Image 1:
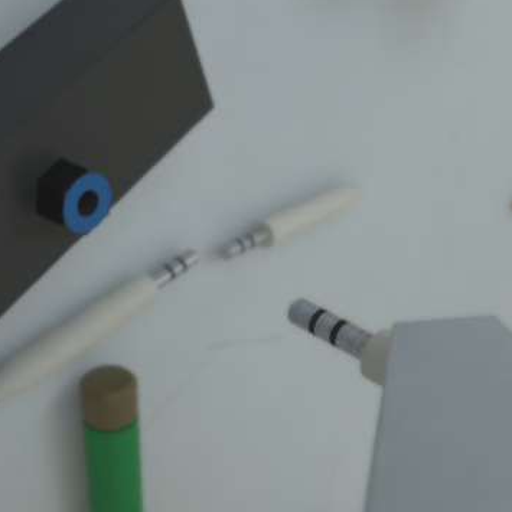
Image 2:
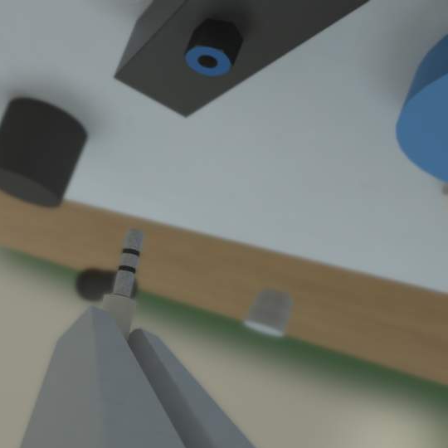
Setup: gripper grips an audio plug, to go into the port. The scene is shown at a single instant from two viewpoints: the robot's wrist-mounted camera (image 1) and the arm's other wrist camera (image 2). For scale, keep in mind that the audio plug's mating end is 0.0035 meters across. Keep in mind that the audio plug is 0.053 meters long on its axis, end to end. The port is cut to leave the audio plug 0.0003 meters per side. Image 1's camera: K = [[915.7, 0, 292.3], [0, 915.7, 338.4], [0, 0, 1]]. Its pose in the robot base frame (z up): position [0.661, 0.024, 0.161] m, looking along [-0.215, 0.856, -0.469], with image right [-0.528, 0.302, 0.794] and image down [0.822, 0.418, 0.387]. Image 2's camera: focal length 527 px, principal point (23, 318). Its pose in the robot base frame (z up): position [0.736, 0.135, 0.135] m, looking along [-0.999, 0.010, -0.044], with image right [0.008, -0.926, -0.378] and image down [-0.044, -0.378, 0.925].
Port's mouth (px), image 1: (87, 203)
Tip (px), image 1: (294, 309)
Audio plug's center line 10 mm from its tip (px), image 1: (353, 340)
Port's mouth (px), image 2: (207, 61)
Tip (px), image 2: (136, 231)
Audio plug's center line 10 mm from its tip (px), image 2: (124, 279)
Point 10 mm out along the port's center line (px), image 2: (189, 106)
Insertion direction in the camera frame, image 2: [0.38, -0.92, 0.04]
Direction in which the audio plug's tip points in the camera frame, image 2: [0.25, -0.96, 0.13]
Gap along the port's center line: 38.2 mm
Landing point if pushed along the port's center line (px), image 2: (205, 57)
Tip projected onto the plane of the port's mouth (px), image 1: (86, 211)
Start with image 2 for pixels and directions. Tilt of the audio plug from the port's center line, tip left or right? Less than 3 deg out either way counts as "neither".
Left
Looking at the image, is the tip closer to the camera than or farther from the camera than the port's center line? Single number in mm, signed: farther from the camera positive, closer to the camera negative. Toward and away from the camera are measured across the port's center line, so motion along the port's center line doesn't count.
-1.1
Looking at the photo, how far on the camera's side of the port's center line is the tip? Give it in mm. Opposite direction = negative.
1.1
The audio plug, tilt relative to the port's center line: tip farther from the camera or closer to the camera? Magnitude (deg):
4 deg farther
